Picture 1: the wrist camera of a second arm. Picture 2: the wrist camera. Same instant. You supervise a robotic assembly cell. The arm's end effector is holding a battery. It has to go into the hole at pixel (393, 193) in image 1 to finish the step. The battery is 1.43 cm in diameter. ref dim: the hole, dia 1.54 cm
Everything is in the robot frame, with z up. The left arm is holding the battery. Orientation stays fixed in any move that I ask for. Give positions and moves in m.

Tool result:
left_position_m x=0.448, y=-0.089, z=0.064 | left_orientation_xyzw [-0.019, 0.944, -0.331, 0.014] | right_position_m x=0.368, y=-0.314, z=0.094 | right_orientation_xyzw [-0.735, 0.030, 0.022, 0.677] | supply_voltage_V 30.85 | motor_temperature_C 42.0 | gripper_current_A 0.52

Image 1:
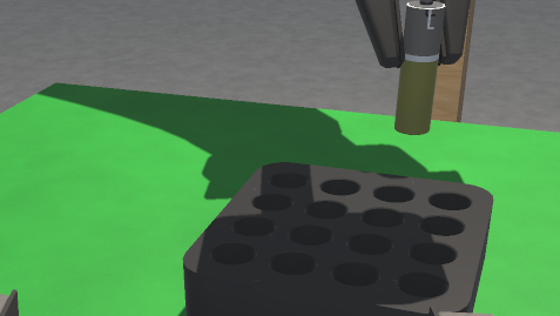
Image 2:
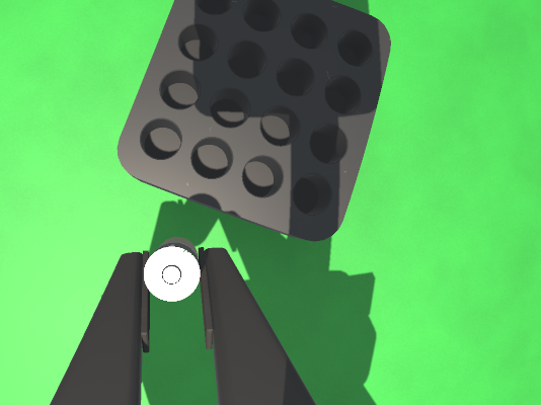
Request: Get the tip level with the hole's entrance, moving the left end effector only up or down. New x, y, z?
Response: x=0.448, y=-0.089, z=0.052
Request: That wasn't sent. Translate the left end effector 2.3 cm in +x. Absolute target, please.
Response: x=0.471, y=-0.089, z=0.064
